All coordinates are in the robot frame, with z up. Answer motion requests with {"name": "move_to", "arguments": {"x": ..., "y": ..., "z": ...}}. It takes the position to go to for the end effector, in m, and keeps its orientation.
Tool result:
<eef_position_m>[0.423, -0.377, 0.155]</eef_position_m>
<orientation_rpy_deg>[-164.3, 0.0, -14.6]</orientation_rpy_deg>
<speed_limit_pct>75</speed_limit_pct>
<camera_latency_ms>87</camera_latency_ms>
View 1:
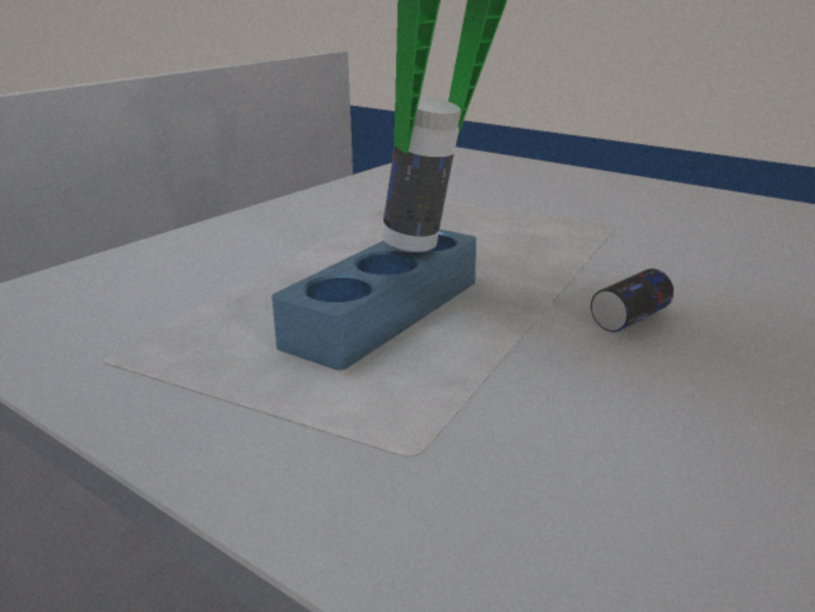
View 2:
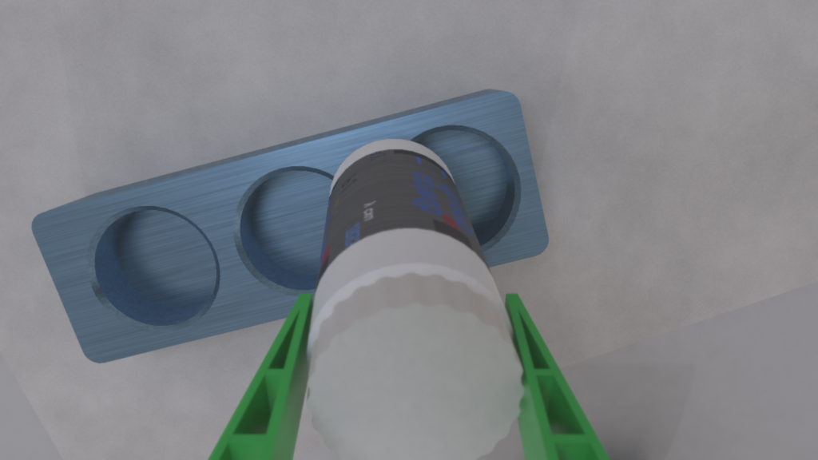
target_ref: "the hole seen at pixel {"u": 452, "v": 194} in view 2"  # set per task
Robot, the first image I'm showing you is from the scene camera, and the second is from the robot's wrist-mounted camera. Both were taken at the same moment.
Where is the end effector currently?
[0.423, -0.377, 0.155]
